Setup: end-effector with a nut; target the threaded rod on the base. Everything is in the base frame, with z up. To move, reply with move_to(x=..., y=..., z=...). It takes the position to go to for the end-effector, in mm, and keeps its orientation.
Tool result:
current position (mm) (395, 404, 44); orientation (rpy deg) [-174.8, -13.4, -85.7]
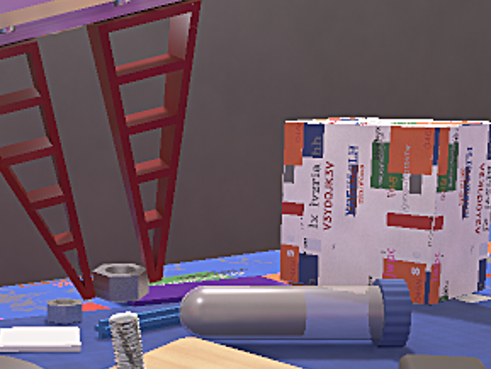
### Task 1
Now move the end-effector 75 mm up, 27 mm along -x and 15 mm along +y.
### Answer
move_to(x=368, y=419, z=119)
